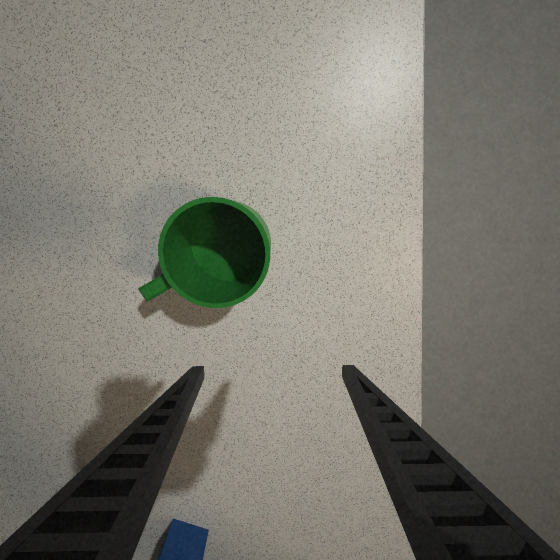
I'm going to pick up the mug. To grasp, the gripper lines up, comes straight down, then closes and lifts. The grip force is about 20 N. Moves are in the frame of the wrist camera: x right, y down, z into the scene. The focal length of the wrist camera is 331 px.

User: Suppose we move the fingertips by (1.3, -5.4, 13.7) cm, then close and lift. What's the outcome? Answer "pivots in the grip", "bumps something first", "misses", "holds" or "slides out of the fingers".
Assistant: holds

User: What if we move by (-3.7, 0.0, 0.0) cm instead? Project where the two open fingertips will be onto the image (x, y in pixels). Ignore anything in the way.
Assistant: (109, 371) and (247, 370)

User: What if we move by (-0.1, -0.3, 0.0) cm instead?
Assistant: (202, 363) and (340, 362)

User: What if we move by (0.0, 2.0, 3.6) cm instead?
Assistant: (220, 391) and (328, 390)

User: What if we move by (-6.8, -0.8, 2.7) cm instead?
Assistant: (72, 340) and (187, 339)
